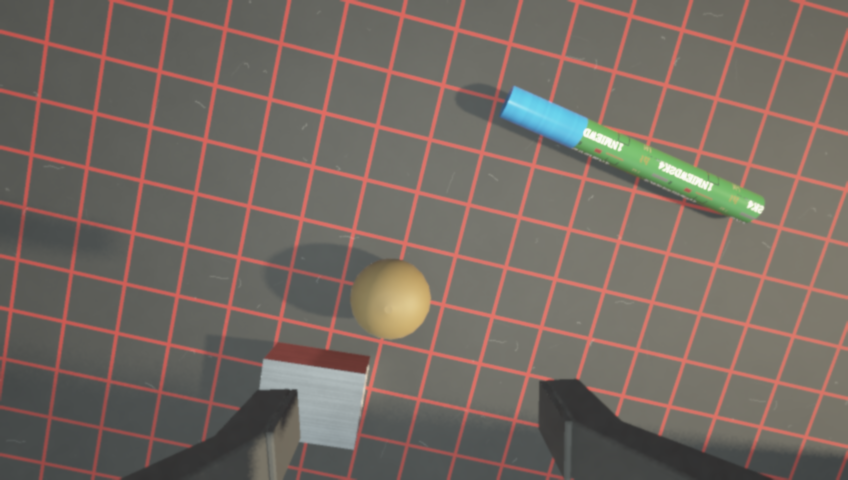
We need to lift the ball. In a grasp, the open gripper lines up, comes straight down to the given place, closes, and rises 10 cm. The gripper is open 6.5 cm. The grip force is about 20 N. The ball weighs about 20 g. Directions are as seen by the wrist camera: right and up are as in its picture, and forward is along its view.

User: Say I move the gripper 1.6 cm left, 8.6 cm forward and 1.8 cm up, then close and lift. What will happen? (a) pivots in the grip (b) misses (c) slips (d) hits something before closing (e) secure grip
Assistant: c
